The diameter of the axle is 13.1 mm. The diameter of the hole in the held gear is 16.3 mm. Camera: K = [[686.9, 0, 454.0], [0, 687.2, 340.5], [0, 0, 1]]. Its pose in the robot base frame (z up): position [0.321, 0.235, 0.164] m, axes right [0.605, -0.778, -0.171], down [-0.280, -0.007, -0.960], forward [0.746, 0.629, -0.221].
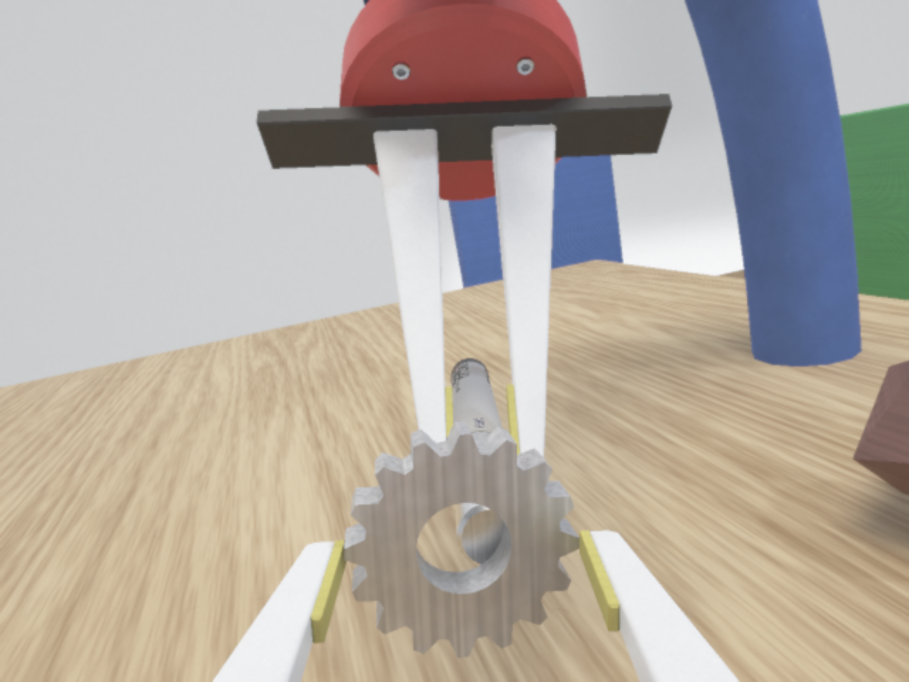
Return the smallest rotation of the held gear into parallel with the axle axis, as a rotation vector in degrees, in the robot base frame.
[-1, 1, -6]
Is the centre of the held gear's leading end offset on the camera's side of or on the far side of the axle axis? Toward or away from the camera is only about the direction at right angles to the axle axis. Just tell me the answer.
camera's side
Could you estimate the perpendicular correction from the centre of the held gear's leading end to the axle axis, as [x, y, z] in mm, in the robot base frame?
[3.3, -4.5, -3.8]
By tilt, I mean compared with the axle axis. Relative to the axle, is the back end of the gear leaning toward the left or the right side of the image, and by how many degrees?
Toward the right side, 7 degrees
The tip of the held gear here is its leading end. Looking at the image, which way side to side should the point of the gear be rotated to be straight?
Right
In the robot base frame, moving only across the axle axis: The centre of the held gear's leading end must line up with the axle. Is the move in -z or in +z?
-z
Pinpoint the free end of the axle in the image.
[491, 538]
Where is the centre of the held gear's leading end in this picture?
[458, 529]
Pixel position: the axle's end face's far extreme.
[494, 566]
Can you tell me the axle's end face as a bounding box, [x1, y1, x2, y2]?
[461, 509, 521, 566]
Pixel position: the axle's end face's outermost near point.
[489, 509]
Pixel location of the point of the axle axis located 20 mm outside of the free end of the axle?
[499, 594]
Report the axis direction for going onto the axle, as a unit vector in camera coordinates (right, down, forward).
[-0.01, -0.16, 0.99]
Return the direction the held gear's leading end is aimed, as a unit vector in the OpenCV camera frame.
[-0.12, -0.16, 0.98]
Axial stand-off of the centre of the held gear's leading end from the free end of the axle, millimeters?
2.4 mm
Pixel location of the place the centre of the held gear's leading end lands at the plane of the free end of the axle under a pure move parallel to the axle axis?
[458, 523]
